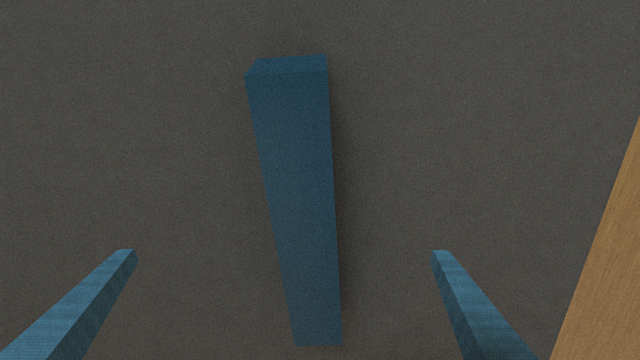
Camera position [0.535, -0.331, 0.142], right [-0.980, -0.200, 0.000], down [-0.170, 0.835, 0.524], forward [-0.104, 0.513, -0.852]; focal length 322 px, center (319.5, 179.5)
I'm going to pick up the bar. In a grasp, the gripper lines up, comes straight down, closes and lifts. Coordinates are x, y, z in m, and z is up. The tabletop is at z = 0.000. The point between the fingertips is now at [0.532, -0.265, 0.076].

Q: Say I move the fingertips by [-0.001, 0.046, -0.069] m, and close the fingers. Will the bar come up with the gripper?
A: Yes.
